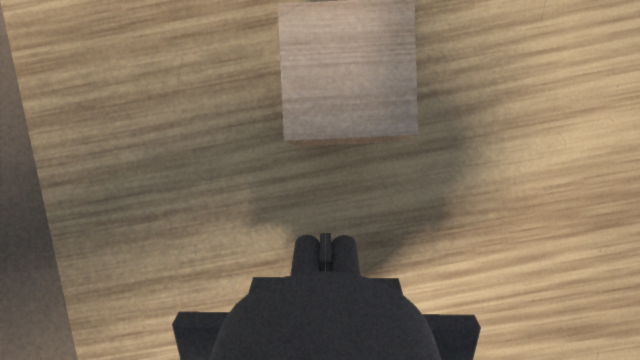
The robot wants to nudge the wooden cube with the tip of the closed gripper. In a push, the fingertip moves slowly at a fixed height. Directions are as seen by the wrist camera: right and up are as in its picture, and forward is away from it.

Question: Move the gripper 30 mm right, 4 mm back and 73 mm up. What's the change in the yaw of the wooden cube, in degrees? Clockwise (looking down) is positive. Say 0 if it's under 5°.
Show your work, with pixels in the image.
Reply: The push goes from (325, 249) to (396, 79).
In the image, it goes mostly up.
The center of mass is at (344, 84). Projected to the push's height, it's at (343, 88).
The push's line passes right of the center of mass.
Pushing up, right of the center of mass, turns it counterclockwise.
Answer: -34

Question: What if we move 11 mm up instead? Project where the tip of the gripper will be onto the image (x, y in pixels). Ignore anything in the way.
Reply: (325, 224)
